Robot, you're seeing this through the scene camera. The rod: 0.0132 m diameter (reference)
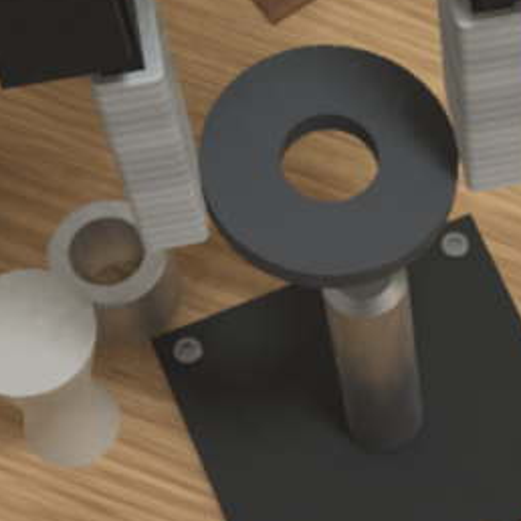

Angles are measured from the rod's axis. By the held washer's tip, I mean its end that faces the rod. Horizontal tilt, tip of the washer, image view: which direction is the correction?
Right
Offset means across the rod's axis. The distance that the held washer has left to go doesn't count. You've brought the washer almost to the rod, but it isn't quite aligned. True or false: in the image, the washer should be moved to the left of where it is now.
False
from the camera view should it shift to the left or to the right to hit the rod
to the right
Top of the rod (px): (363, 273)
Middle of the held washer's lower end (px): (329, 173)
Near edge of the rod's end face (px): (367, 300)
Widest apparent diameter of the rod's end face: 60 px
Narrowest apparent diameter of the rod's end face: 54 px
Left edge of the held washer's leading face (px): (200, 187)
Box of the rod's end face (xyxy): [333, 246, 393, 300]
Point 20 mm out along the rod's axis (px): (353, 213)
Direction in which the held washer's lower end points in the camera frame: [-0.11, 0.36, 0.92]
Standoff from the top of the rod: 32.5 mm
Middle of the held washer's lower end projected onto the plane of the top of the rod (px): (346, 274)
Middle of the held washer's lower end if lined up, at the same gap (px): (347, 172)
